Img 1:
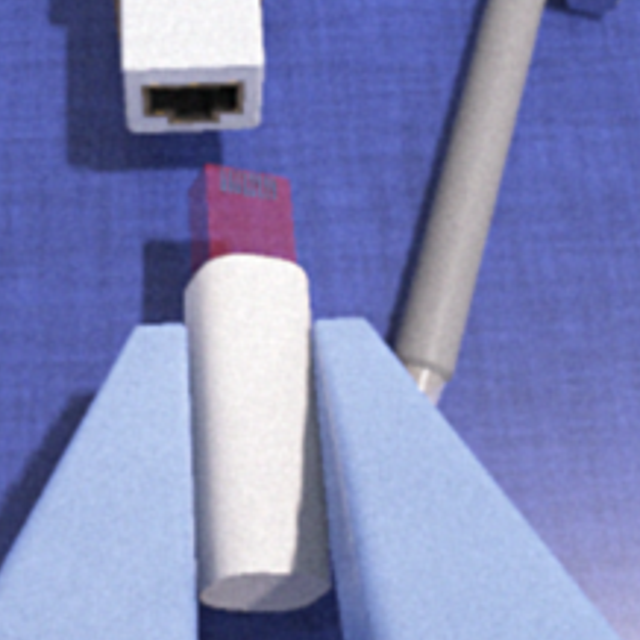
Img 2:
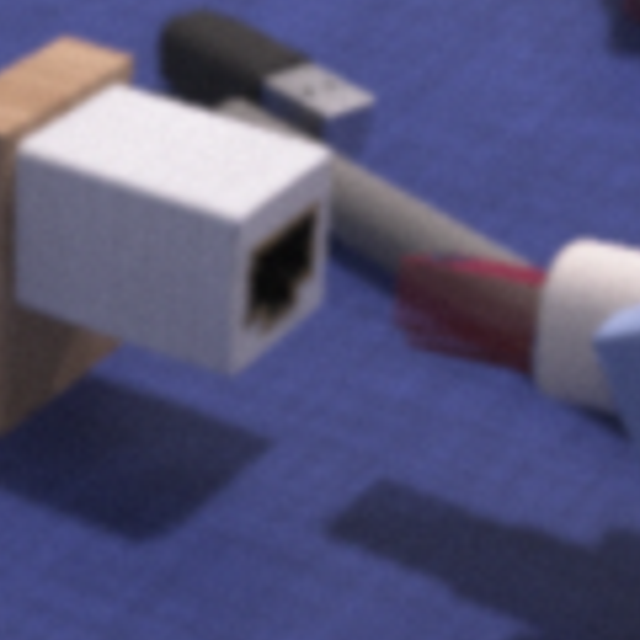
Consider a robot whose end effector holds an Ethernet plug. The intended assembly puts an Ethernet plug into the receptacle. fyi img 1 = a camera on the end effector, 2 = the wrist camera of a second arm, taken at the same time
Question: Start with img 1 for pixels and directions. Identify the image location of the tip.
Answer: (238, 183)

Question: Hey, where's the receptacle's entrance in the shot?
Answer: (193, 99)

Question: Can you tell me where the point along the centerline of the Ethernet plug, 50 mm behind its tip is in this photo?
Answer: (262, 561)

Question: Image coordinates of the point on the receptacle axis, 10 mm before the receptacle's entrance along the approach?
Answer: (196, 165)

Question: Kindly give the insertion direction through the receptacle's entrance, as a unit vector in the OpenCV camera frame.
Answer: [-0.02, -0.88, 0.48]

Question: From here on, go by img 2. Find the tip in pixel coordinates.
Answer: (421, 287)

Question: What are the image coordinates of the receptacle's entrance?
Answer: (282, 263)

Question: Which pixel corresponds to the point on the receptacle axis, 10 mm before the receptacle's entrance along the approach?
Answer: (373, 293)

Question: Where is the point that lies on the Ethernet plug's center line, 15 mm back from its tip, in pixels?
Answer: (564, 318)

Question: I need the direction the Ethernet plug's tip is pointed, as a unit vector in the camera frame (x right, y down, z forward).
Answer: [-0.86, -0.20, 0.47]

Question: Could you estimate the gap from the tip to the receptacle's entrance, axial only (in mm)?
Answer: 12.3 mm

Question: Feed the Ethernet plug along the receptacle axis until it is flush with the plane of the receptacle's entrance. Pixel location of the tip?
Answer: (309, 251)

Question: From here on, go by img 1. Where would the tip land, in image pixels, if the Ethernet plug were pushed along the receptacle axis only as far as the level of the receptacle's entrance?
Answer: (233, 102)

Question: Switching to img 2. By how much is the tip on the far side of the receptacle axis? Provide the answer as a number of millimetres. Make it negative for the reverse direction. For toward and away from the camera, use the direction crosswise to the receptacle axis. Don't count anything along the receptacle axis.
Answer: +5.2

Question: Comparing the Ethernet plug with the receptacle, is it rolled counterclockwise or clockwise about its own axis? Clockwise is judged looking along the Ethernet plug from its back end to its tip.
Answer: Clockwise

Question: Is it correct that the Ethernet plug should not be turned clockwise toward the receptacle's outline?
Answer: Yes
